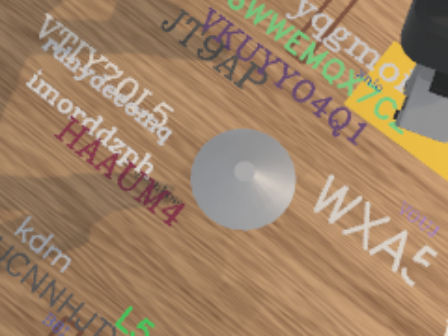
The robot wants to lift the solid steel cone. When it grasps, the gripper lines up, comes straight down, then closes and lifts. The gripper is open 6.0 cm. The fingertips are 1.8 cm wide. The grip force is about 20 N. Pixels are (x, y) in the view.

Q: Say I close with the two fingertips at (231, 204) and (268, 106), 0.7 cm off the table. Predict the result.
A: A finger hits the solid steel cone on the way in.
